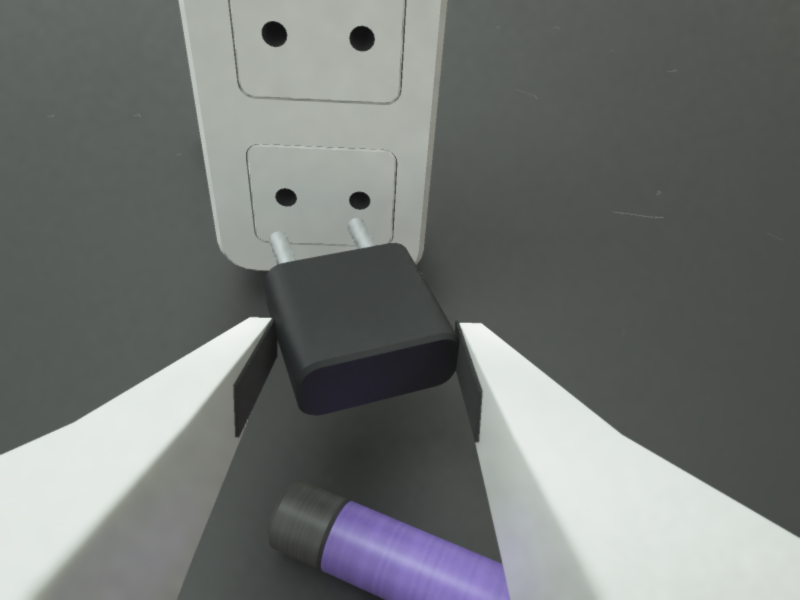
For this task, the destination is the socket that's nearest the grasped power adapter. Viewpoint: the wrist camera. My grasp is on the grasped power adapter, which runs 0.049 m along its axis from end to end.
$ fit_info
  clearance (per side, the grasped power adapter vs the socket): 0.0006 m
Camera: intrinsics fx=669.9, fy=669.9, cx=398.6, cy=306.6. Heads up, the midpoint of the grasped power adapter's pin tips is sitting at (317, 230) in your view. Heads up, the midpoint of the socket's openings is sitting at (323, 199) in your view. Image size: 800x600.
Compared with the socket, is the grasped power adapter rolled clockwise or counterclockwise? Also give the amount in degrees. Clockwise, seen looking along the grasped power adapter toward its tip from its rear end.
Counterclockwise, 1.0 degrees
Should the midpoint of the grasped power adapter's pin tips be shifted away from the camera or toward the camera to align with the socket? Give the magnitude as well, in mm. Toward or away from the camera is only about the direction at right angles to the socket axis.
Away, 1.5 mm
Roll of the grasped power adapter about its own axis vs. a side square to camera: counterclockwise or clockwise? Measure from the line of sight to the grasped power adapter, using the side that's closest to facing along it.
Clockwise
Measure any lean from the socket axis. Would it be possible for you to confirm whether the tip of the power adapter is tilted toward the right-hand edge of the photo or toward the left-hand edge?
It is tilted toward the left-hand edge.
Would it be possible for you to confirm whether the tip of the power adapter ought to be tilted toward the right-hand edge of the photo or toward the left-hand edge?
It ought to be tilted toward the right-hand edge.
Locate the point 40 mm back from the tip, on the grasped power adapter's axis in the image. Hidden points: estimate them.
(367, 345)
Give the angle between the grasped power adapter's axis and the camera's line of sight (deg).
37.8 degrees
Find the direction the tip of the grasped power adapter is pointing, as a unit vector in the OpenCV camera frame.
[-0.33, -0.65, 0.69]
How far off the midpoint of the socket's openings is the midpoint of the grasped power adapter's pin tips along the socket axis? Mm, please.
16.1 mm
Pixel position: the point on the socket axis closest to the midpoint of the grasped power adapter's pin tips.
(317, 235)
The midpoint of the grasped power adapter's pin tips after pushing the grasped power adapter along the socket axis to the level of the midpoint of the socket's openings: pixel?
(322, 194)
